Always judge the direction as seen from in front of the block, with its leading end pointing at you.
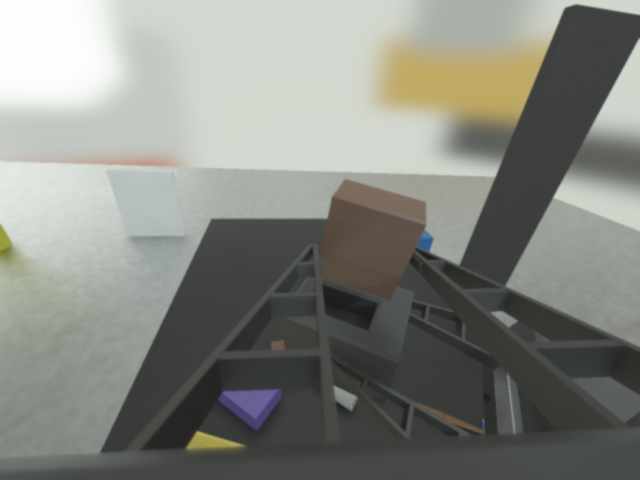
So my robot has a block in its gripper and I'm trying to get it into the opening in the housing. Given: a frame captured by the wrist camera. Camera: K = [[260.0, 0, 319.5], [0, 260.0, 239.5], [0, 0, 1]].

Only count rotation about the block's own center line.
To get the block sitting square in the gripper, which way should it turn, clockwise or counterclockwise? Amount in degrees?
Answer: clockwise, 21°
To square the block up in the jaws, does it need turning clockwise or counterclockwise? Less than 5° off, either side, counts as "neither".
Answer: clockwise
